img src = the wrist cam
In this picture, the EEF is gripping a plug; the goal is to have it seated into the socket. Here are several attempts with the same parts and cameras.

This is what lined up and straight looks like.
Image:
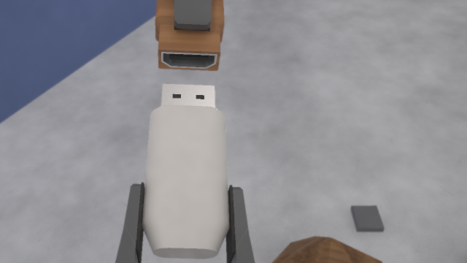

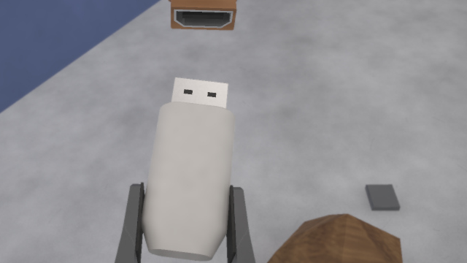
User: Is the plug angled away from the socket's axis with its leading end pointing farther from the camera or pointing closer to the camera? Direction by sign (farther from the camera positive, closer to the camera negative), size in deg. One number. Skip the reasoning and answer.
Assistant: -3

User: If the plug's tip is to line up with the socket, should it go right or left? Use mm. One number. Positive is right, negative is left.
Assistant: 1

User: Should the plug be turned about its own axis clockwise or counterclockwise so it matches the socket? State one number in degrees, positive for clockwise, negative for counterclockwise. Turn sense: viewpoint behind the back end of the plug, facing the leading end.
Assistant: -1

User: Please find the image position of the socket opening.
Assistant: [203, 18]

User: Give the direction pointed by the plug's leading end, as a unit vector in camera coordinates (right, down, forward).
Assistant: [0.11, -0.87, 0.48]

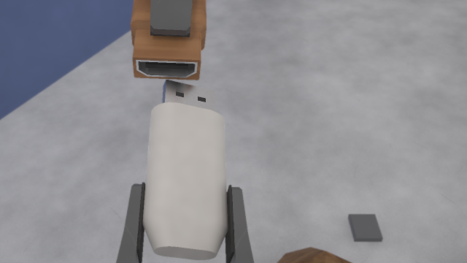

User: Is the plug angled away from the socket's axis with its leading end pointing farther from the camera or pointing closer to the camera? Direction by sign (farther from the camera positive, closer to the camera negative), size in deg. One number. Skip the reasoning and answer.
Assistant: 0

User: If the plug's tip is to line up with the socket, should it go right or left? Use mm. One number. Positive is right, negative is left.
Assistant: -6

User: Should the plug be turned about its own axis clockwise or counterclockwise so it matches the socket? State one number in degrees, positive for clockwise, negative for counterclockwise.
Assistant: -17

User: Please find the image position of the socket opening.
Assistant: [166, 69]

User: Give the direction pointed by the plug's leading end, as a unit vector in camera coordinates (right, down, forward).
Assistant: [0.01, -0.83, 0.56]

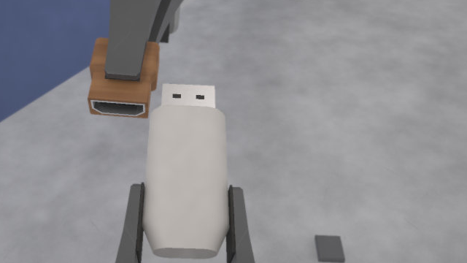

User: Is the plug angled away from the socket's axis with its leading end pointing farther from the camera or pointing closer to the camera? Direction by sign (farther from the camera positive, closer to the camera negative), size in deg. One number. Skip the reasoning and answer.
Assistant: -1

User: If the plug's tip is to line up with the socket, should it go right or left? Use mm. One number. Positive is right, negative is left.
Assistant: -19

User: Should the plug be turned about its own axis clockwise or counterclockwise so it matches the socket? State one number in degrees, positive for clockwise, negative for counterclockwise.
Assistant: 1

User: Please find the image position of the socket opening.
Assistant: [118, 108]

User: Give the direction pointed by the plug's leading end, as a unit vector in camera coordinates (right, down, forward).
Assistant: [0.01, -0.83, 0.56]

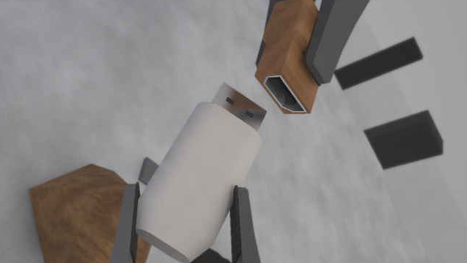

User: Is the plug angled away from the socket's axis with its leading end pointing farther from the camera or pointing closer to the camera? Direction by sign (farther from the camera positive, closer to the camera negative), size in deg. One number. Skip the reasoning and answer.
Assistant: 8

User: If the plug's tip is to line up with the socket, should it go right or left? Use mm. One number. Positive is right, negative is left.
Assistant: 10

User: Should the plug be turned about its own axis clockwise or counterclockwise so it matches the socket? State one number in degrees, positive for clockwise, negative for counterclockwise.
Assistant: 35

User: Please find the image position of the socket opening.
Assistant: [283, 94]

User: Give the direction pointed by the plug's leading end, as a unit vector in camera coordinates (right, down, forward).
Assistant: [0.45, -0.73, 0.51]
